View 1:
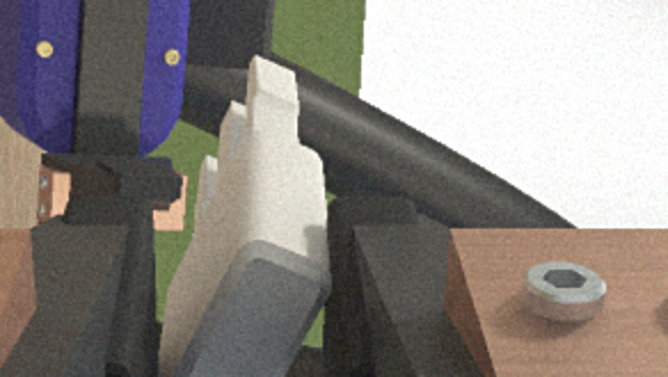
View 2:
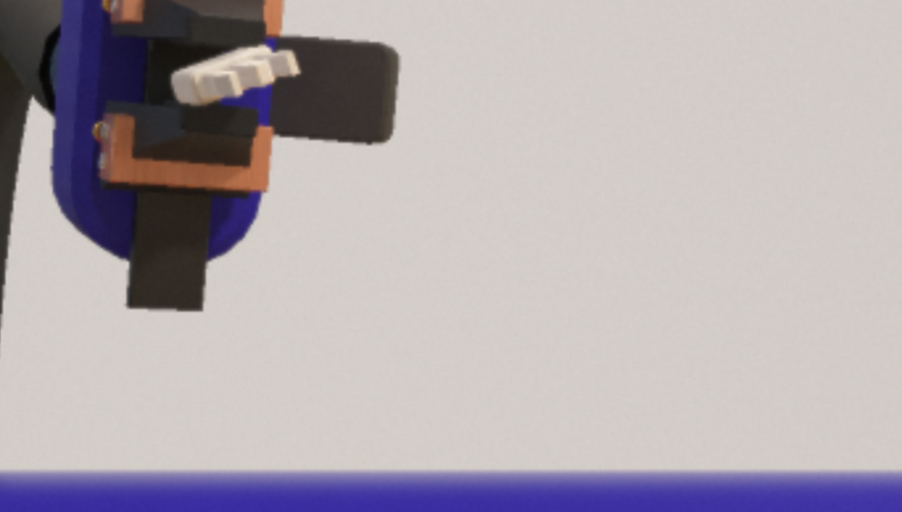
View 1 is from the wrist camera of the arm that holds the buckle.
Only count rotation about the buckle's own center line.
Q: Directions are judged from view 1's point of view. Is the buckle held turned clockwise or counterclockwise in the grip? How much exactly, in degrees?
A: 24° clockwise

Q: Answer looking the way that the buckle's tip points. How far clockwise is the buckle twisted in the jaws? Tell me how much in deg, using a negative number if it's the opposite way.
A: 24
